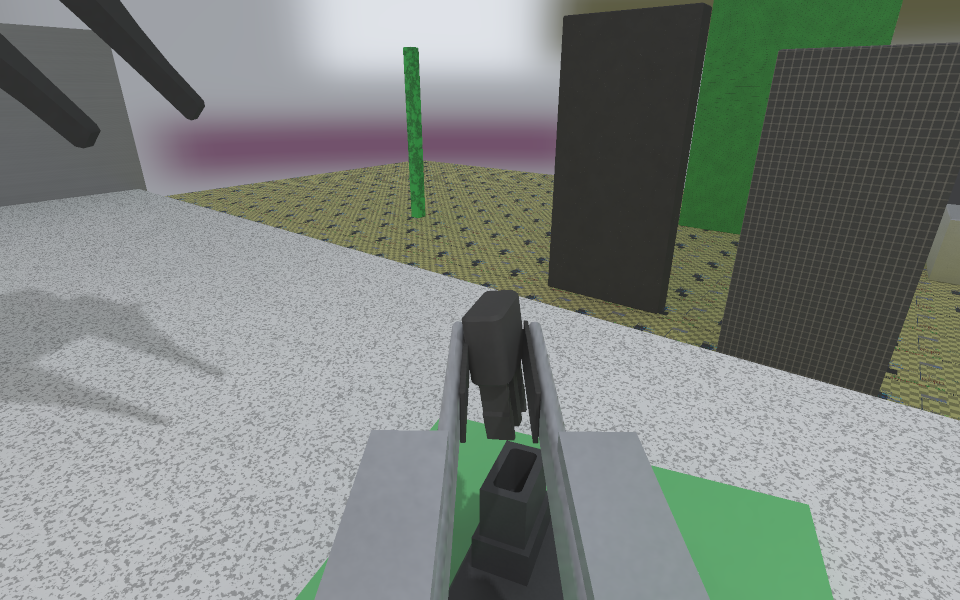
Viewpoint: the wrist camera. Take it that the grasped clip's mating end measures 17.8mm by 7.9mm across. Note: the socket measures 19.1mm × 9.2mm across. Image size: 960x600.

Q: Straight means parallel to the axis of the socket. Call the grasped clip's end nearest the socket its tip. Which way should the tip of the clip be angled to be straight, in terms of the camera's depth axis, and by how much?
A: Away from the camera, 3.3°

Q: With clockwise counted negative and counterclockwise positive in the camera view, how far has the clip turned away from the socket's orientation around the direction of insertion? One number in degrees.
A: +4.7°

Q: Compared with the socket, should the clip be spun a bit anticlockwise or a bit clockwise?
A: clockwise

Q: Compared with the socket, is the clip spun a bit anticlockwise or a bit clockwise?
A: anticlockwise

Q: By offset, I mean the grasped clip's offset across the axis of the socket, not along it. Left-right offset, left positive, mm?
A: 2.9 mm

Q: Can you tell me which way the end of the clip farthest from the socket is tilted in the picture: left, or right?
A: Left

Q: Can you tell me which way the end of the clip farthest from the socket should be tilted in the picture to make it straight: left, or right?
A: Right

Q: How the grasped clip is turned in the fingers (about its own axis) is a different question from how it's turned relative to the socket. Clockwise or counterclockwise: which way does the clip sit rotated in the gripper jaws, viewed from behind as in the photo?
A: Clockwise

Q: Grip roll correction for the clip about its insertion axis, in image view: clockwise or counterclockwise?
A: counterclockwise

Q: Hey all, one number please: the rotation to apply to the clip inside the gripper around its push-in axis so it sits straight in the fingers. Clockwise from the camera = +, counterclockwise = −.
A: -17.1°

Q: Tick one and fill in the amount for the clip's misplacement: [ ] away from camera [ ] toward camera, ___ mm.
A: Toward camera, 6.2 mm

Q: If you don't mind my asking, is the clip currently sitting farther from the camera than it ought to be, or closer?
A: closer
